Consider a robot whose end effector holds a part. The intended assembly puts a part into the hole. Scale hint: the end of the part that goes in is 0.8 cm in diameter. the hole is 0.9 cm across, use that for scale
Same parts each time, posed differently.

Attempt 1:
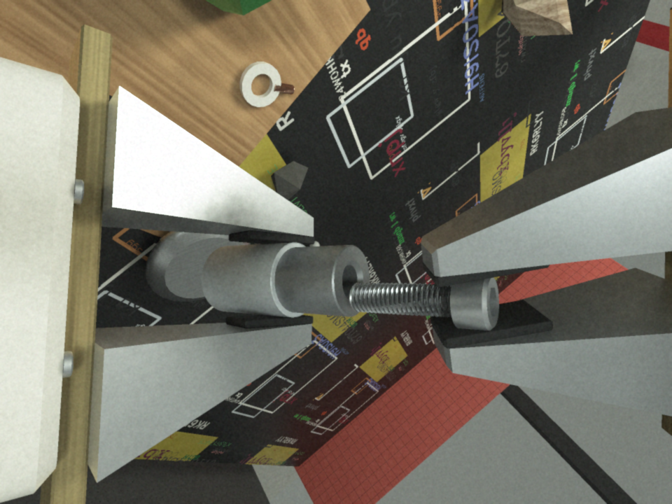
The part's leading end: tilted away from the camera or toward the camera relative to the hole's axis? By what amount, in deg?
away, 2 degrees
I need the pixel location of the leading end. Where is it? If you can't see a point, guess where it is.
(356, 297)
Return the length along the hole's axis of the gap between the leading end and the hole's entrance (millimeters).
3 mm

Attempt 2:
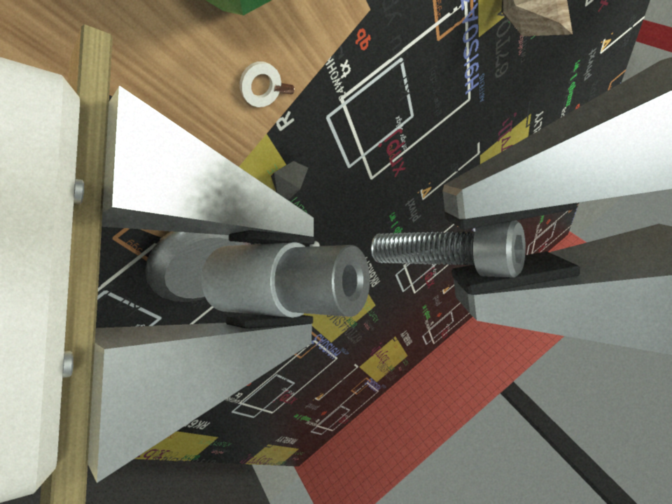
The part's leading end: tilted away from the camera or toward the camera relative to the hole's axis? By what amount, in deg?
away, 6 degrees
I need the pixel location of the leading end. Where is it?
(378, 248)
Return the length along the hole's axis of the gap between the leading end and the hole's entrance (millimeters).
8 mm

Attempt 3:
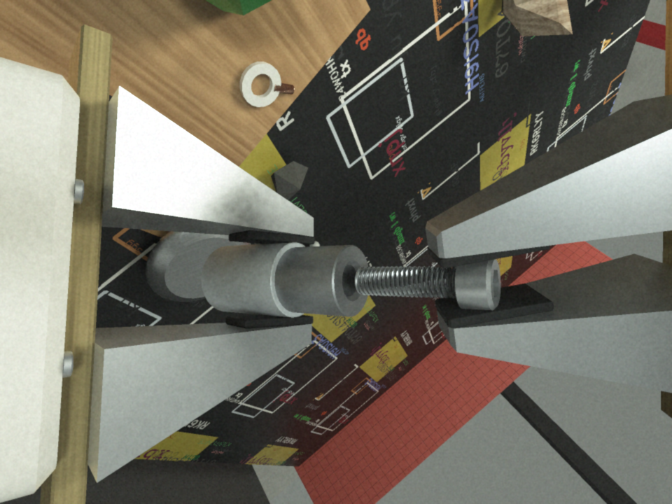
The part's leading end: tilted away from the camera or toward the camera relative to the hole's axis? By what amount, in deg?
0 degrees
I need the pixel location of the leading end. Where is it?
(361, 280)
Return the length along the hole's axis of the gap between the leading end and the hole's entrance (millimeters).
3 mm

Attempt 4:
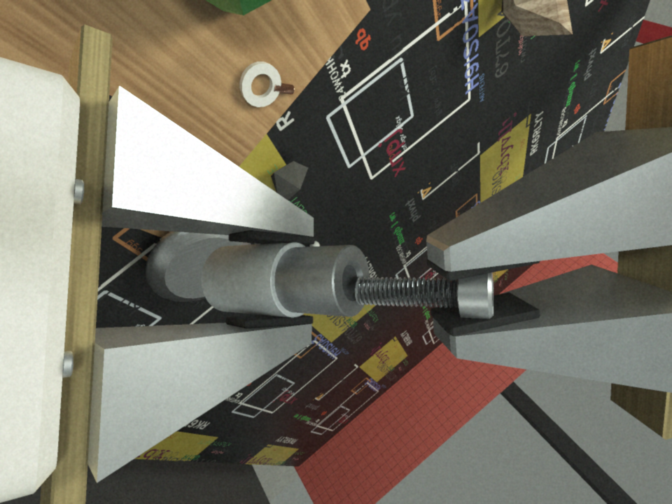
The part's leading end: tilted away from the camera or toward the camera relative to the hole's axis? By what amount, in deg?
toward, 9 degrees
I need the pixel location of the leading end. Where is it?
(359, 290)
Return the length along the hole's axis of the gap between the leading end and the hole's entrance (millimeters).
1 mm

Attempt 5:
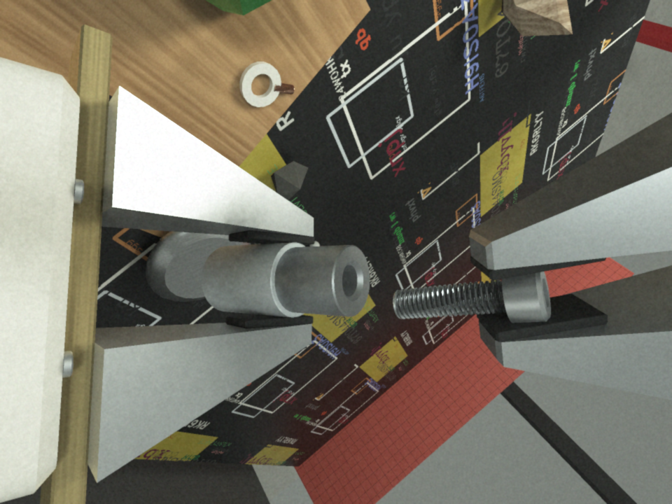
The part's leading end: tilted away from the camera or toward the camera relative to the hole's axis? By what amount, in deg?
away, 2 degrees
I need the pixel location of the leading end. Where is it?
(399, 304)
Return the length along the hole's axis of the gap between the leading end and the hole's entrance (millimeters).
13 mm

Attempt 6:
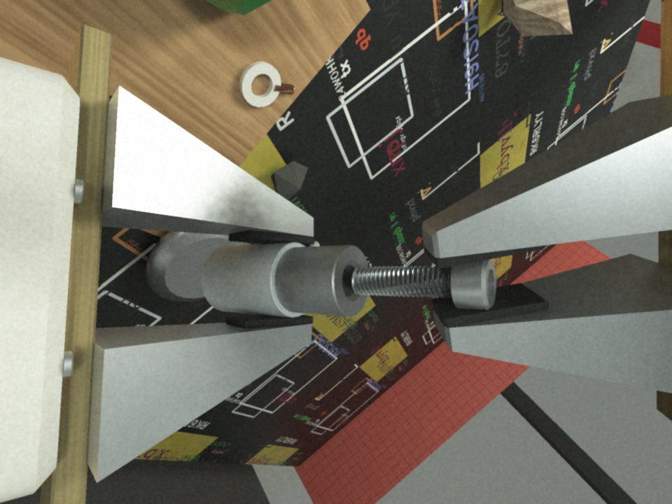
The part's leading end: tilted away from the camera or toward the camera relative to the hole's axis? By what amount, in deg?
0 degrees
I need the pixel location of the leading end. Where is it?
(358, 280)
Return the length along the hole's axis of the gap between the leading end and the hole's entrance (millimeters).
2 mm

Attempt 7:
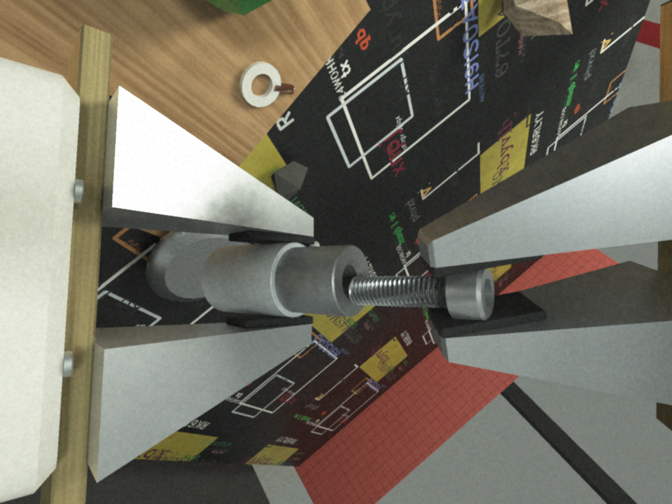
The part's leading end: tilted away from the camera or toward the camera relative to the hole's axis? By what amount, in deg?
away, 3 degrees
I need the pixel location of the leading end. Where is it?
(356, 290)
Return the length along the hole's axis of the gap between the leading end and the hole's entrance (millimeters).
2 mm

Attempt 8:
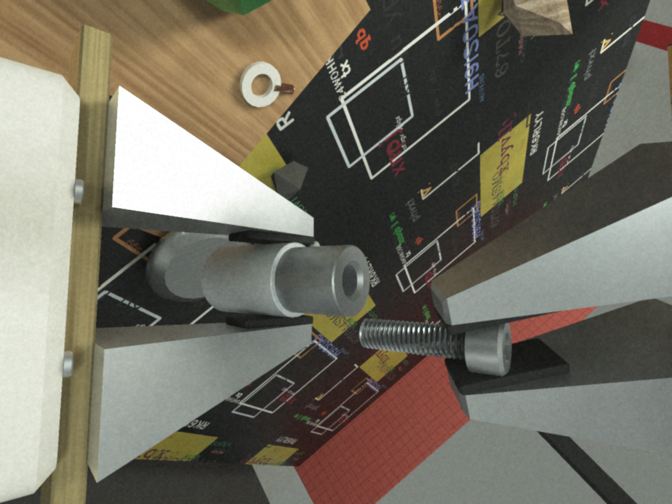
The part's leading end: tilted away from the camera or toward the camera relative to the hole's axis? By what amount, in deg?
0 degrees
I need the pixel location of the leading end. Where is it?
(365, 332)
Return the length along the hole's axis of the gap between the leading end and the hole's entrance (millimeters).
5 mm
